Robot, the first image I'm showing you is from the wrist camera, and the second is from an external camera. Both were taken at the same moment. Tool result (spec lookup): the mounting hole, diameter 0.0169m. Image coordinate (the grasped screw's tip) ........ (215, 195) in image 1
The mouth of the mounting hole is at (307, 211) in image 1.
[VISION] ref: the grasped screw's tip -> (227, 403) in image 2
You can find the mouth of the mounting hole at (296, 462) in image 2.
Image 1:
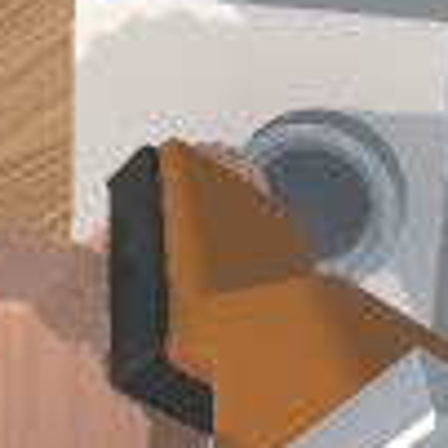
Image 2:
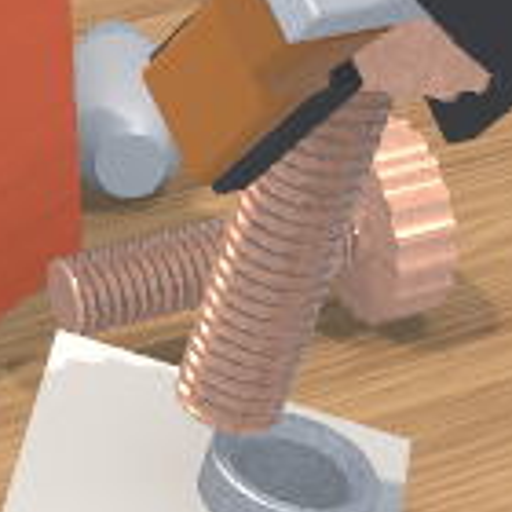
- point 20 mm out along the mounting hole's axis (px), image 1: (270, 269)
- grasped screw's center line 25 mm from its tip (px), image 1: (153, 267)
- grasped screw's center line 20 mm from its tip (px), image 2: (267, 284)
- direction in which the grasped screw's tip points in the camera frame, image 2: [-0.30, 0.72, 0.62]
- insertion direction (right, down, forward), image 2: [-0.30, 0.72, 0.62]
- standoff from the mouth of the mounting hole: 0.0044 m
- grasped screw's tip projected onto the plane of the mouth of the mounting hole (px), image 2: (218, 428)
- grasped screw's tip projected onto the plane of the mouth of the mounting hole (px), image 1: (224, 184)
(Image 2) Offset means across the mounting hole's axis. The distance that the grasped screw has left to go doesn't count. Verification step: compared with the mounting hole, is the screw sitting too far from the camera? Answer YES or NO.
YES
